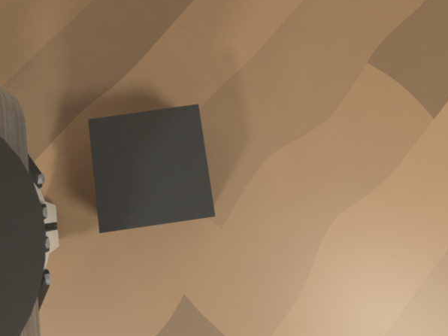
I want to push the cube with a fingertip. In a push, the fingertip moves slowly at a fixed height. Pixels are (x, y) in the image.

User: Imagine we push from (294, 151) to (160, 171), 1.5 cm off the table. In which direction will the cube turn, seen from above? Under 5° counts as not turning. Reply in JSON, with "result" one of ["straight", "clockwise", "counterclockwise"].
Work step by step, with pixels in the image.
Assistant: In the image, it goes mostly left.
The center of mass is at (154, 170).
The push's line passes through the center of mass.
Pushing left, through the center of mass, slides it with almost no turn.
Answer: {"result": "straight"}
